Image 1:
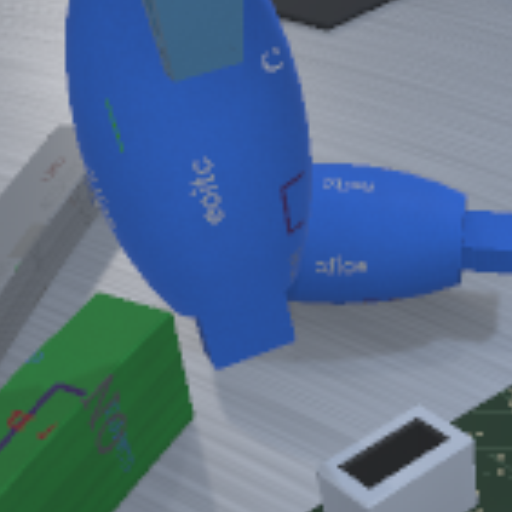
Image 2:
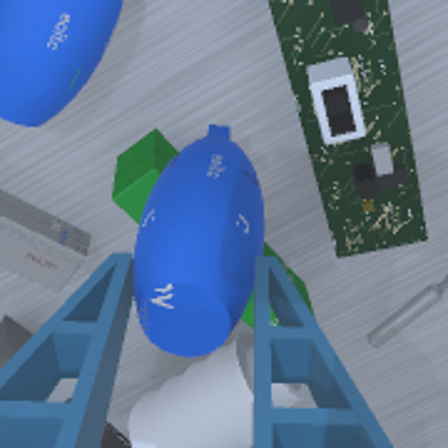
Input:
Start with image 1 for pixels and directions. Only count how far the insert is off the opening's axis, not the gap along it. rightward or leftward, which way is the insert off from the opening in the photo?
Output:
leftward
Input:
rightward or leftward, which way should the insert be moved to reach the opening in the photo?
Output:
rightward
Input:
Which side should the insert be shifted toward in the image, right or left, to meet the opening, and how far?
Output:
Right, 17 mm
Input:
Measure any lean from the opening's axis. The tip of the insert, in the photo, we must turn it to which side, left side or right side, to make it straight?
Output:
left
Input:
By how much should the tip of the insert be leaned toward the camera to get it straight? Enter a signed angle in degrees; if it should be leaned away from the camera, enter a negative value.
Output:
-3°
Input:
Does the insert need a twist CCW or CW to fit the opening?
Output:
It needs a 17° twist CCW.
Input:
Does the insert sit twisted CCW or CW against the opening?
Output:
It sits twisted 17° CW.
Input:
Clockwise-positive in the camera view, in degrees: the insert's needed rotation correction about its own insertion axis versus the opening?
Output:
-17°
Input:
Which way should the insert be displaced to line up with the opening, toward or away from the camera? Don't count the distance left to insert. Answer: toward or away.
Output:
toward
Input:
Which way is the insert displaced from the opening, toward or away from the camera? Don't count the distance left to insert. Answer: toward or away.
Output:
away
